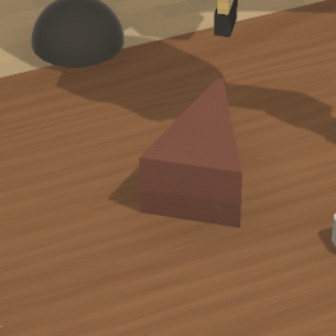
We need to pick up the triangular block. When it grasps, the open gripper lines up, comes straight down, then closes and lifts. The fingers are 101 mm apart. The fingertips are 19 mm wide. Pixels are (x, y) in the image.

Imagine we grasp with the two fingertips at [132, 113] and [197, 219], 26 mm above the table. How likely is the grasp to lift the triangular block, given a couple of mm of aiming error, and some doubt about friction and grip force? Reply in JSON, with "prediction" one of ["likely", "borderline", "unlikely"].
{"prediction": "borderline"}
